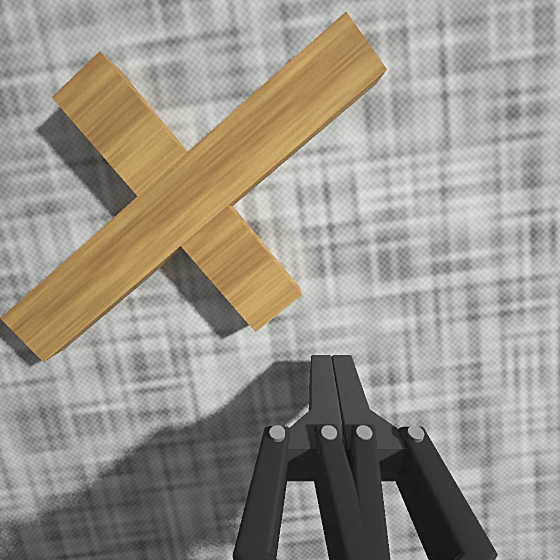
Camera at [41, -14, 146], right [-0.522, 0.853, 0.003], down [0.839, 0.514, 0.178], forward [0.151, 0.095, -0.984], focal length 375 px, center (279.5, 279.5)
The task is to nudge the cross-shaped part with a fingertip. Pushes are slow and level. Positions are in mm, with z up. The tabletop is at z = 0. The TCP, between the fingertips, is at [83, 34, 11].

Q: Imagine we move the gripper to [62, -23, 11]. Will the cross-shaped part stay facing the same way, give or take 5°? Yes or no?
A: Yes
